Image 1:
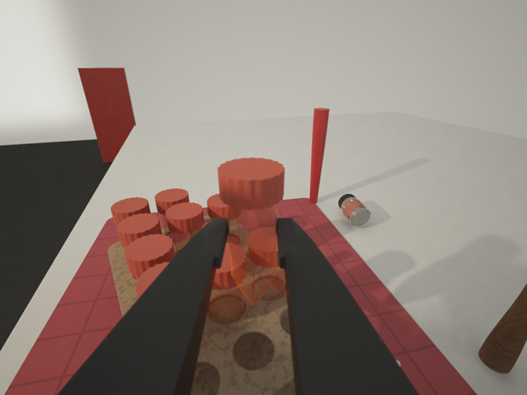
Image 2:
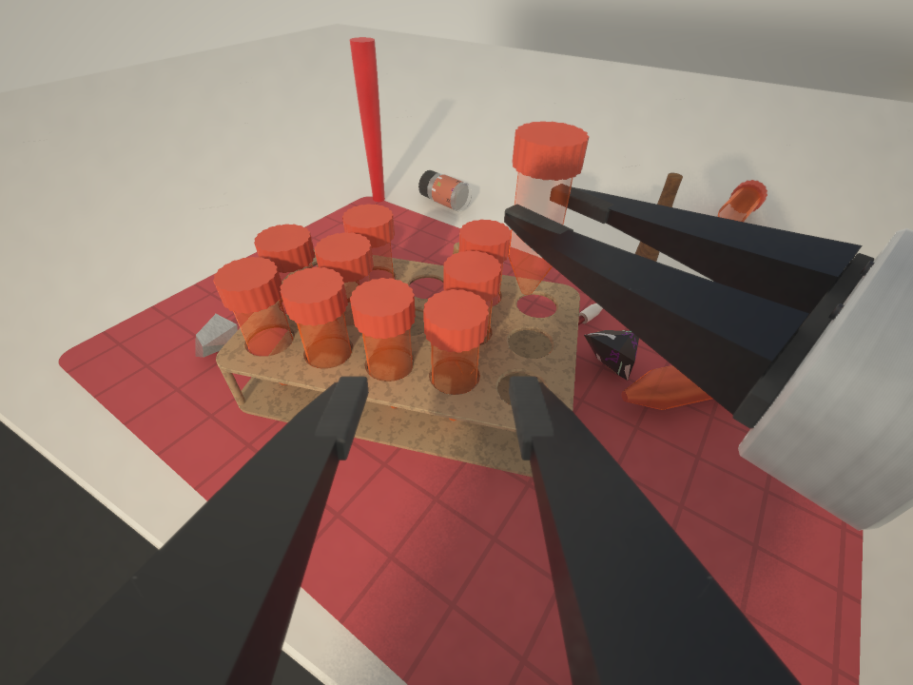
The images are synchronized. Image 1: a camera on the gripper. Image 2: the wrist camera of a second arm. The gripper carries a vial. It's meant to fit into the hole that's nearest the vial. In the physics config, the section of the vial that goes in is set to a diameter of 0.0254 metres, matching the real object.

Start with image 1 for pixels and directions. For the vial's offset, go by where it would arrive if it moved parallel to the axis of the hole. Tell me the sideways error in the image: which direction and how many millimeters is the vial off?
Right, 1 mm
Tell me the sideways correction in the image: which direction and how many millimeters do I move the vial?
Left, 1 mm
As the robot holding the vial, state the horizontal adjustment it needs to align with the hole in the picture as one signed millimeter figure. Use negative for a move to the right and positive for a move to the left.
+1 mm
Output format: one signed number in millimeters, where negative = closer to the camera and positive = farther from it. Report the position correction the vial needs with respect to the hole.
-9
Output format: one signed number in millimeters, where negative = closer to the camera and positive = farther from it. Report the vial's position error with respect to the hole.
9
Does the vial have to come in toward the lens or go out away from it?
in
